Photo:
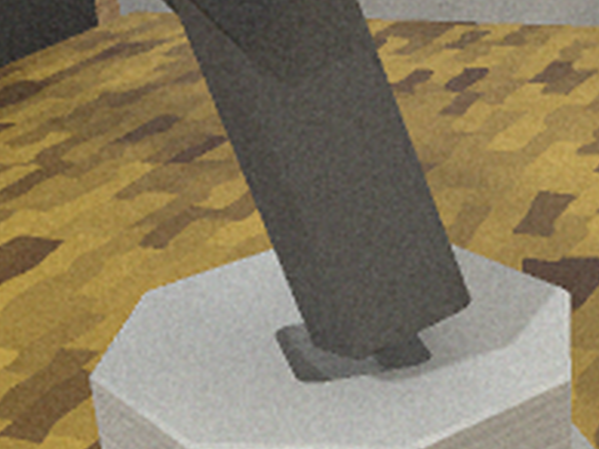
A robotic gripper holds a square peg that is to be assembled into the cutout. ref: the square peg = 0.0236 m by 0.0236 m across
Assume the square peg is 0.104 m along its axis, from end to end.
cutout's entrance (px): [351, 344]
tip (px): [391, 326]
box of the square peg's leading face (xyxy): [313, 294, 475, 361]
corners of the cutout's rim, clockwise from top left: [271, 328], [397, 306], [436, 361], [299, 386]
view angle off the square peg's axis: 76 degrees
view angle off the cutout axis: 64 degrees
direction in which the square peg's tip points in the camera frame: [0.36, 0.91, 0.21]
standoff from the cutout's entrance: 5.2 mm
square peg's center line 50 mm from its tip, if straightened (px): [374, 38]
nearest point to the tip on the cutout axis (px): [349, 317]
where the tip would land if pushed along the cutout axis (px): [393, 353]

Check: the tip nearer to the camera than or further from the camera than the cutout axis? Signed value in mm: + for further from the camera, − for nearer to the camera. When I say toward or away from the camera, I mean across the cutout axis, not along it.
-4.4

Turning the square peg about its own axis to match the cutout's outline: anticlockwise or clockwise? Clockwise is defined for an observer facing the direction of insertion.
clockwise

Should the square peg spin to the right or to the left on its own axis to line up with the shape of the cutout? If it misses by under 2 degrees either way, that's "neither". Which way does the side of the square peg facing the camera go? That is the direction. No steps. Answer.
left

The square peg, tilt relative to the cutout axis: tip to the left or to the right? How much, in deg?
right, 17 degrees

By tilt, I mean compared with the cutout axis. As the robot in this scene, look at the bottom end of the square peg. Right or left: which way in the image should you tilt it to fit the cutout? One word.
left

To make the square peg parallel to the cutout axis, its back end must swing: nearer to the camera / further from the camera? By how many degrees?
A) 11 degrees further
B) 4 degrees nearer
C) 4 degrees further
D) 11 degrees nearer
D

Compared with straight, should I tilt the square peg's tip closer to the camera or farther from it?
Farther from the camera.

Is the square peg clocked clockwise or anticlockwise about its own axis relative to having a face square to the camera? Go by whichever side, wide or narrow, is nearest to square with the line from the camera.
anticlockwise
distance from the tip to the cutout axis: 8.5 mm
